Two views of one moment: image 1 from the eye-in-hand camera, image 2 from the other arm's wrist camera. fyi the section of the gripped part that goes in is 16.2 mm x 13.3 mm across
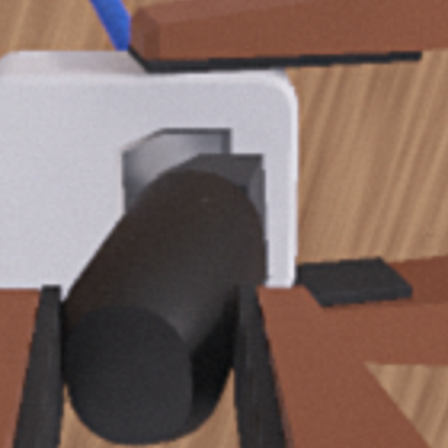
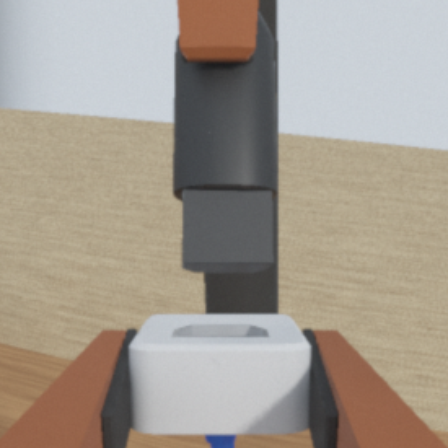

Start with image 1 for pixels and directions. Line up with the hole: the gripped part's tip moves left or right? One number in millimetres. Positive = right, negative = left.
-4.9
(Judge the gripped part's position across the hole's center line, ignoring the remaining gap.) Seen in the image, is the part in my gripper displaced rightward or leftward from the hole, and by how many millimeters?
Rightward, 4.9 mm
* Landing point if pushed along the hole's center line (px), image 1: x=210, y=187
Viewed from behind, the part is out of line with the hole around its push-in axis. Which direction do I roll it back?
Clockwise
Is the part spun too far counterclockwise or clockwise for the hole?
Counterclockwise
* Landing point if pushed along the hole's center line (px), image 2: x=225, y=335
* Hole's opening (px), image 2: x=220, y=331
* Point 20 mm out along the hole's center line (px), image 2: x=220, y=227
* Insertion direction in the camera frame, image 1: [0.00, -0.18, 0.98]
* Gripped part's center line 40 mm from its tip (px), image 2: x=224, y=66
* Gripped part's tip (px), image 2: x=225, y=268
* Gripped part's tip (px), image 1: x=214, y=215
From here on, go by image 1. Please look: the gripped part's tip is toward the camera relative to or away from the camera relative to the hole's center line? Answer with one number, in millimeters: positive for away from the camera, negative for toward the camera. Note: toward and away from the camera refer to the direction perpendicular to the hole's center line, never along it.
-0.5
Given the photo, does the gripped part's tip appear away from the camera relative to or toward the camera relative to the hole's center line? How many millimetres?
Toward, 0.5 mm
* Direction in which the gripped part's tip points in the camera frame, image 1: [0.20, -0.17, 0.96]
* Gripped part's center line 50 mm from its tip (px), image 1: x=129, y=373
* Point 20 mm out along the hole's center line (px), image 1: x=176, y=242
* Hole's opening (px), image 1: x=173, y=194
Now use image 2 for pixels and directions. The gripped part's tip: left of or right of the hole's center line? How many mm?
Right, 0.9 mm
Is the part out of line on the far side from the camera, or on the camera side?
On the camera side, 4.8 mm.
